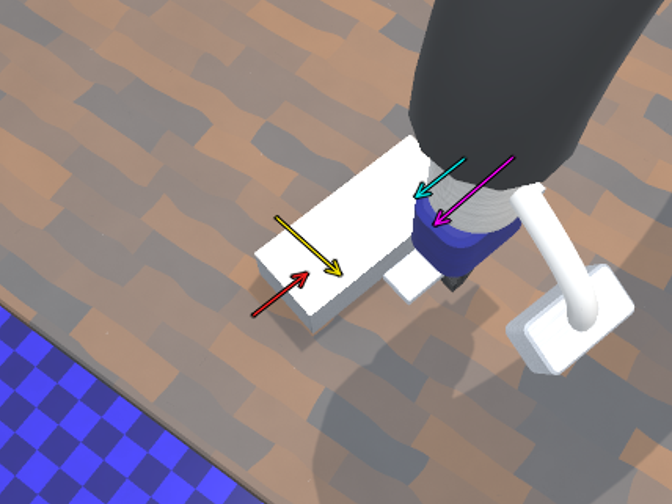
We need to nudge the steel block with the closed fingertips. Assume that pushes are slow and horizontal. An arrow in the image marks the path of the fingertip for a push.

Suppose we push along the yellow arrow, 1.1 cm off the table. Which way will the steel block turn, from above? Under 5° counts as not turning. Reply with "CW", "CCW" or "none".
CCW
